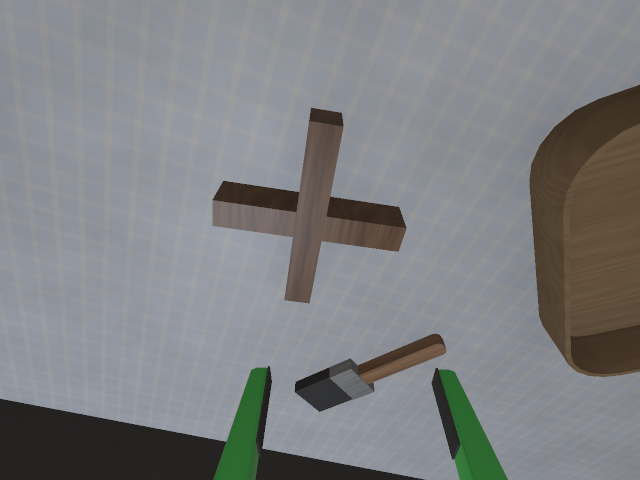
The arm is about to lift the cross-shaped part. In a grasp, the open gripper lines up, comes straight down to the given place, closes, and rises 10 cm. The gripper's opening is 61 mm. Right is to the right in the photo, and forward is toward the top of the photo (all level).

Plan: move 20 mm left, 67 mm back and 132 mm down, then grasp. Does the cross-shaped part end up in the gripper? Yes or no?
Yes

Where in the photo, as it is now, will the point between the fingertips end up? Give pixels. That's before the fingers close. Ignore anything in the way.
(312, 281)

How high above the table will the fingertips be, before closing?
21 mm
